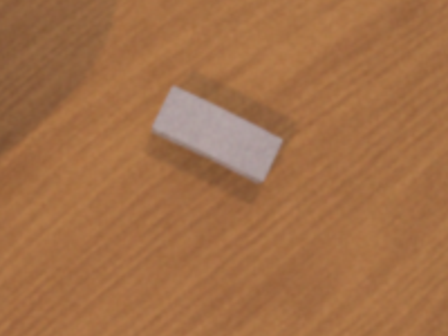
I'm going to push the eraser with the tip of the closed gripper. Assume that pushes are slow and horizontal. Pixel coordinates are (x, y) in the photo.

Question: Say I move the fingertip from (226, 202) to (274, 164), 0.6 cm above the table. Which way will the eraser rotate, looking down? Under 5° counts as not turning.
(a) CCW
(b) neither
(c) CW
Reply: a

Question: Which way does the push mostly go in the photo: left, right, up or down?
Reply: right
